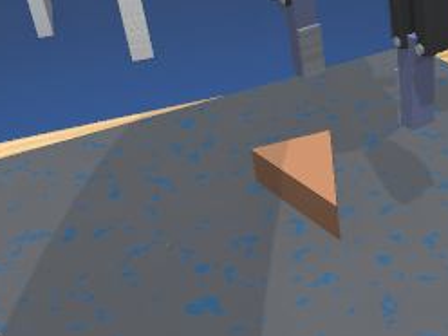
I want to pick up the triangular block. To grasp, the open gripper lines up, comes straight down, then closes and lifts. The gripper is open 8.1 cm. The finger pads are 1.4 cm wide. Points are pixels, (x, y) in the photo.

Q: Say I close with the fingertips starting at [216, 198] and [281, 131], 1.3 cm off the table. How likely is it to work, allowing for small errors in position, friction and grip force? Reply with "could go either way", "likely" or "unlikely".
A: could go either way
